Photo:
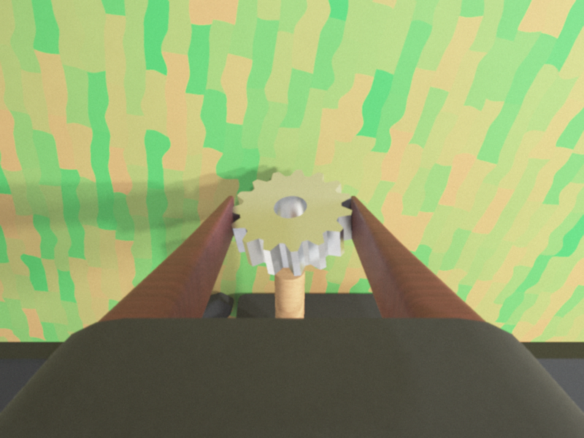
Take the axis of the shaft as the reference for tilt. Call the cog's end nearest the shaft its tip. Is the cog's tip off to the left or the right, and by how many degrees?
The right, 6°
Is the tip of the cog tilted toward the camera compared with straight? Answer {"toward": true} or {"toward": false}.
{"toward": false}
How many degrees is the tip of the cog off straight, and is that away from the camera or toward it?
7°, away from the camera
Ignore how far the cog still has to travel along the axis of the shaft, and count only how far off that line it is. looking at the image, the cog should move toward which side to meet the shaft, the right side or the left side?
the left side
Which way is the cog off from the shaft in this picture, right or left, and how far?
Right, 1.9 mm
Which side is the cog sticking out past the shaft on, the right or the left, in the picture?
right
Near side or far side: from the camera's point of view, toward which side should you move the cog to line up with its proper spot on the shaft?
Near side
